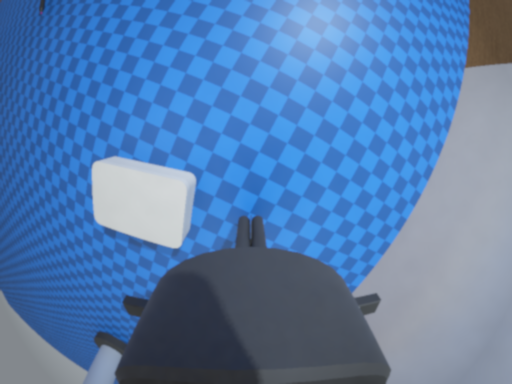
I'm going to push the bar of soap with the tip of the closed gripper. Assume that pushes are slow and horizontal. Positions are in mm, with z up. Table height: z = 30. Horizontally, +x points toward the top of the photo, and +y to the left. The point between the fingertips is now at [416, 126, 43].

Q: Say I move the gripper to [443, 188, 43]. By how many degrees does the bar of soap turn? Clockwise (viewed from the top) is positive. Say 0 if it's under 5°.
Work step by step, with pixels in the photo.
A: The push goes from [250, 225] to [171, 194].
In the photo, it goes mostly left.
The center of mass is at [140, 199].
The push's line passes above the center of mass.
Pushing left, above the center of mass, turns it counterclockwise.
Answer: -12

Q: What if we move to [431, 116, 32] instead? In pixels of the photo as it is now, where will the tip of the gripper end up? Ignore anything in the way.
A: [262, 203]

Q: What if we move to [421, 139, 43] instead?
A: [233, 220]

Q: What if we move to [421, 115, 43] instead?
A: [264, 220]

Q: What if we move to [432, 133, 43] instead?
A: [241, 207]
